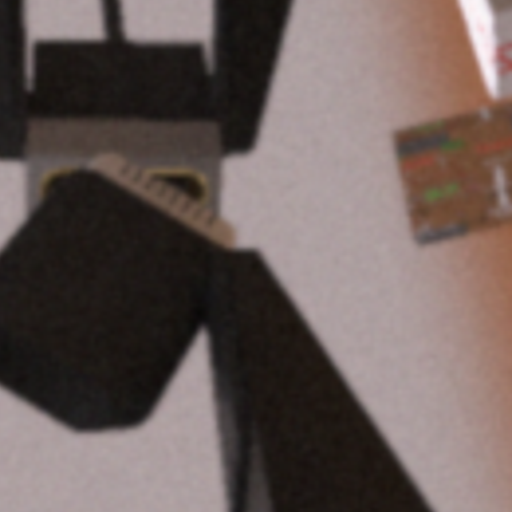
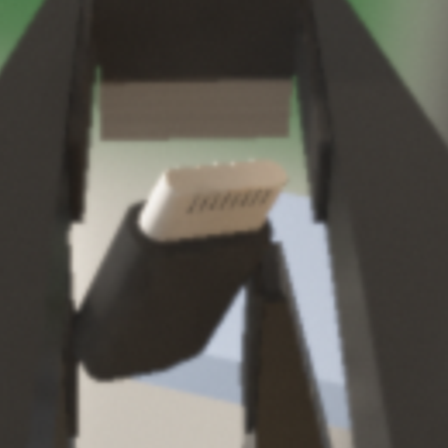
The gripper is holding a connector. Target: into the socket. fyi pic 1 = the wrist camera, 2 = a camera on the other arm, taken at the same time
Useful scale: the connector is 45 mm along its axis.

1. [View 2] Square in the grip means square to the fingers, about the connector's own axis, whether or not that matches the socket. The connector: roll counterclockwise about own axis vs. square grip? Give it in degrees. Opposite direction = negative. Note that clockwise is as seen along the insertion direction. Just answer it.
-24
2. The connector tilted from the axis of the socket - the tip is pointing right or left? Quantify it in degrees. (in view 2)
Right, 20°
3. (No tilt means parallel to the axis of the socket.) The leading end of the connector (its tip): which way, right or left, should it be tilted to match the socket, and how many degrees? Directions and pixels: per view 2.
Left, 20°
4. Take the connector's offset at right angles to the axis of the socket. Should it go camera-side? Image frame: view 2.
No.
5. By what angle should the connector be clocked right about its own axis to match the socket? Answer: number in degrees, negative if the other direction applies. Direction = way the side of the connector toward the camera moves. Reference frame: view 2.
-24
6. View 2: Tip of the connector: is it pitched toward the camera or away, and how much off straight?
Away, 3°
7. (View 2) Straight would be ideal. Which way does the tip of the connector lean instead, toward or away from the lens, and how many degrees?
Away from the lens, 3°
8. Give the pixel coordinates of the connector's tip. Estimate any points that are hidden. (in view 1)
(164, 203)
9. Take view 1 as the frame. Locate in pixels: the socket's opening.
(123, 192)
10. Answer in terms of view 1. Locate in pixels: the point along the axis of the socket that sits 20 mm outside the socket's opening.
(127, 267)
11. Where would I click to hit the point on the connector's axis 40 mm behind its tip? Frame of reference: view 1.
(55, 357)
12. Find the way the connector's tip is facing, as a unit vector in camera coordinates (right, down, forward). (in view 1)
[0.36, -0.48, 0.80]
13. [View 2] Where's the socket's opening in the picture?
(192, 113)
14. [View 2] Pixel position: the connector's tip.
(227, 176)
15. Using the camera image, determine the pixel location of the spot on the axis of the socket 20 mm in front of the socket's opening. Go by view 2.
(191, 206)
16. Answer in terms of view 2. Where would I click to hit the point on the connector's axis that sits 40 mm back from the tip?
(136, 340)
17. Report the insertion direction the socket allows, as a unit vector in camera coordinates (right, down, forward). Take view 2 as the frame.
[0.01, -0.75, -0.66]
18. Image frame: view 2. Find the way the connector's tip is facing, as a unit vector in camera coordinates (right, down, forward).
[0.35, -0.73, -0.59]
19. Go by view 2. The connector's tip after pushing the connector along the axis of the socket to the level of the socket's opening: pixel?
(229, 130)
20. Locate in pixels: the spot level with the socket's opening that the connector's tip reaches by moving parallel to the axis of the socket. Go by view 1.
(161, 169)
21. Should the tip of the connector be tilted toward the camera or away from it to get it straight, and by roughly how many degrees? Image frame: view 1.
Toward the camera, 3°
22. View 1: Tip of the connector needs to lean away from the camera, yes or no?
No
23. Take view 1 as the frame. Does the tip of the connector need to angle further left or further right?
Further left
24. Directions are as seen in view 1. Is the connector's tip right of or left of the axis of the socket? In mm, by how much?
Right, 5.4 mm
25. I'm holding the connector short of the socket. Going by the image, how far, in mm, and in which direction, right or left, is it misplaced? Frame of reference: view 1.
5.4 mm, right
